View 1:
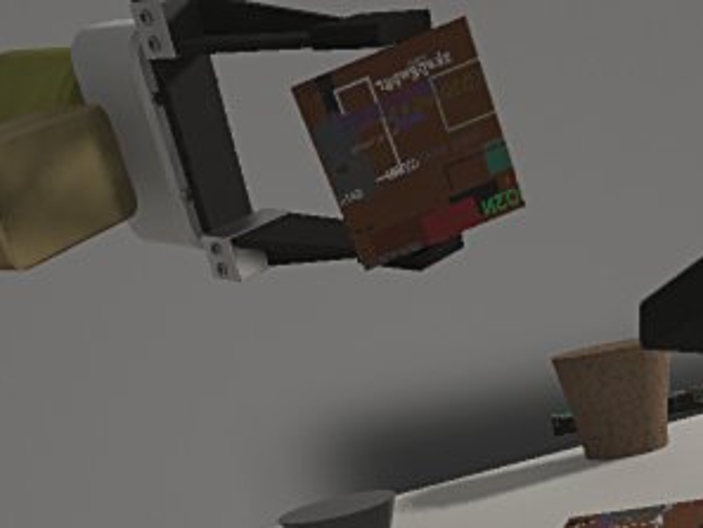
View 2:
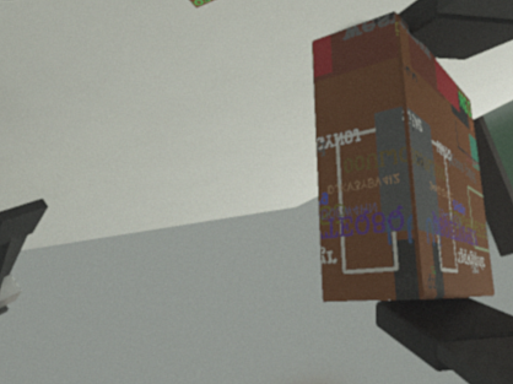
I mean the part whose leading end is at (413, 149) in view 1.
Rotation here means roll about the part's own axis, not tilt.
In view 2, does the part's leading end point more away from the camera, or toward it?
away
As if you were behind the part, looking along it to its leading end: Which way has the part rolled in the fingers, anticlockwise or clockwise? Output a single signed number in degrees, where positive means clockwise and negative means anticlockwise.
11
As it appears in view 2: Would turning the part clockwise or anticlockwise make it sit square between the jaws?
anticlockwise
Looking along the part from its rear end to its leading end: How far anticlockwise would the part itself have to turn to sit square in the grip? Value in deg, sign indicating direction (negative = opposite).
11
